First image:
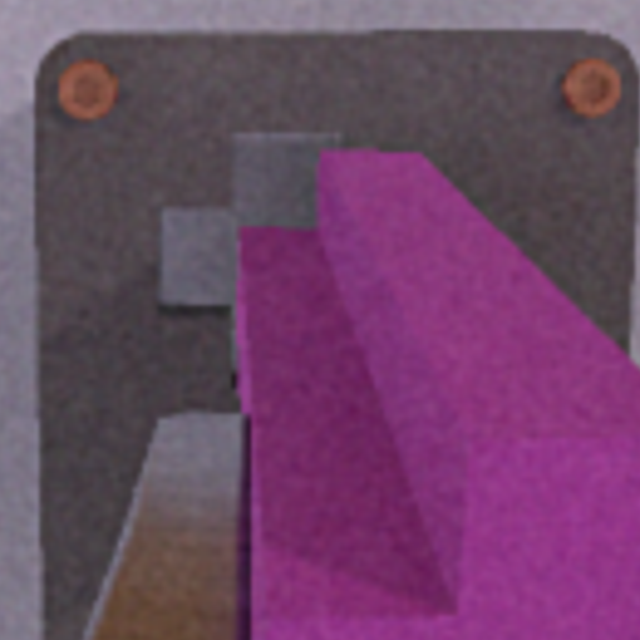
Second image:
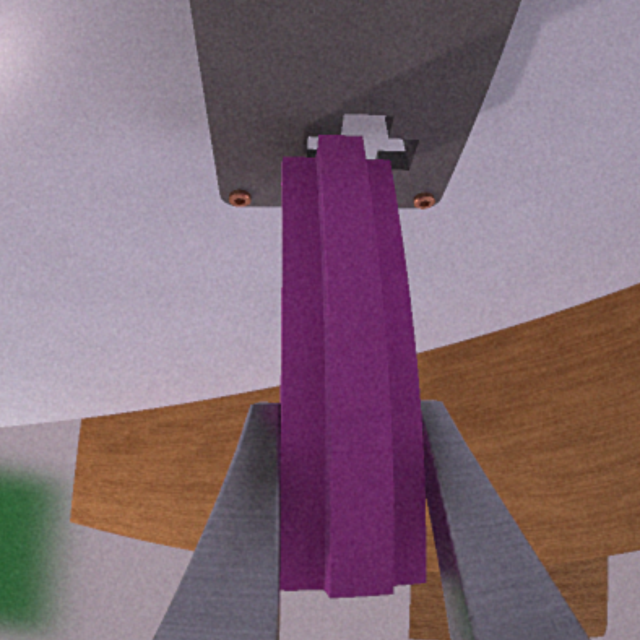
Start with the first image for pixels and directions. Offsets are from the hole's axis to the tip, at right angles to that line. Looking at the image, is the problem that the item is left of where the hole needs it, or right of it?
It's right of it.
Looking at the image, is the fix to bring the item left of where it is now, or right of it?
The fix is to bring it left.
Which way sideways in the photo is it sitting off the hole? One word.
right
